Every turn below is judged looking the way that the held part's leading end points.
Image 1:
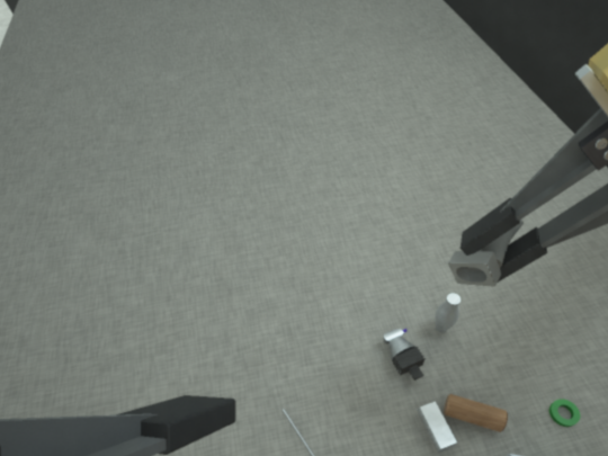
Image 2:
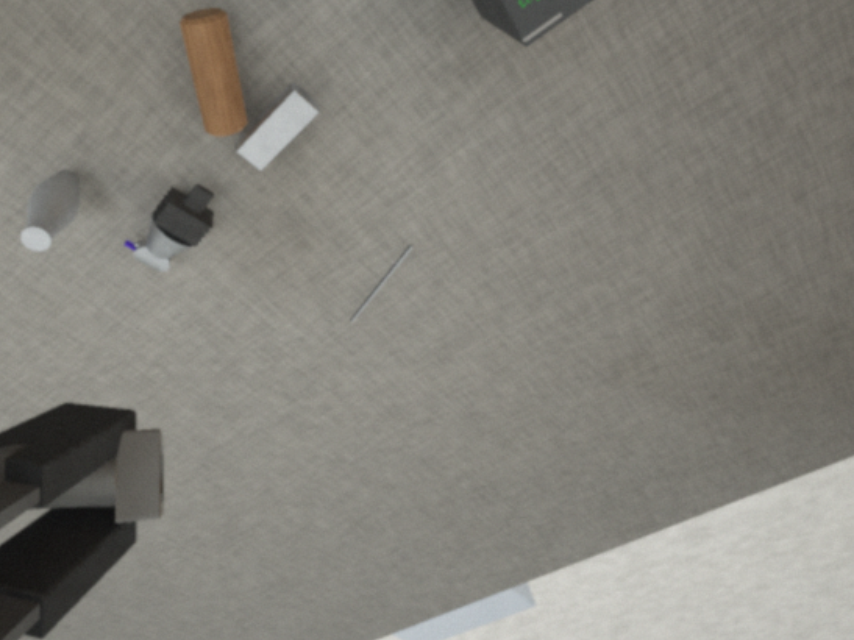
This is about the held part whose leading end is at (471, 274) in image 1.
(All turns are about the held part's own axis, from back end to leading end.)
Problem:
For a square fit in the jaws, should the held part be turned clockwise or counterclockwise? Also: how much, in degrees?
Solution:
clockwise, 24 degrees
